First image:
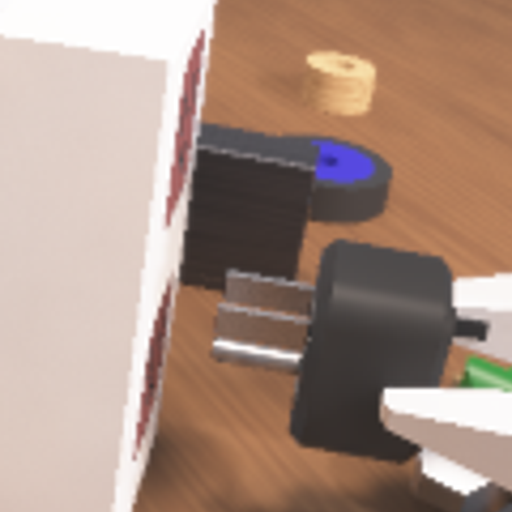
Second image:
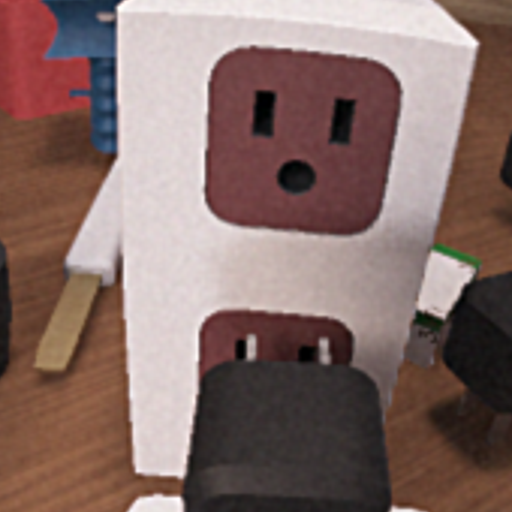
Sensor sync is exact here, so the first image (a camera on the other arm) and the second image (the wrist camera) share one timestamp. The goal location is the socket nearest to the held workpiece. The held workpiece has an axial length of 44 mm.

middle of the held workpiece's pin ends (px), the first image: [216, 323]
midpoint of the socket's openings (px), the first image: [153, 365]
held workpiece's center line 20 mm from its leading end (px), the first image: [317, 342]
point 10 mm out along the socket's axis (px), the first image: [203, 375]
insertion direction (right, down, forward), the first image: [-0.97, -0.17, 0.17]
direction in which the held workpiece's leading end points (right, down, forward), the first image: [-0.97, -0.17, 0.17]
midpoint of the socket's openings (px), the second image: [272, 378]
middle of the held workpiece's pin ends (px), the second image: [285, 371]
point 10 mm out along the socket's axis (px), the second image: [271, 410]
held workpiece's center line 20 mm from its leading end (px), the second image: [284, 449]
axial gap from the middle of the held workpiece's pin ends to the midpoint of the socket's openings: 11 mm
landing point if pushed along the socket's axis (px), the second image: [286, 335]
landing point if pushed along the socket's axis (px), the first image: [161, 313]

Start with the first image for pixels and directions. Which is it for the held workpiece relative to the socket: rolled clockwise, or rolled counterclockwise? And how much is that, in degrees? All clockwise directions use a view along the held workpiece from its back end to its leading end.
3° counterclockwise

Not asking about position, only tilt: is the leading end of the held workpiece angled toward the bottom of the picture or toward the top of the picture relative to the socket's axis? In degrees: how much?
0°

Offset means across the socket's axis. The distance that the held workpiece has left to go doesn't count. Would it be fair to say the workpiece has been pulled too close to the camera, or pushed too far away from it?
pulled
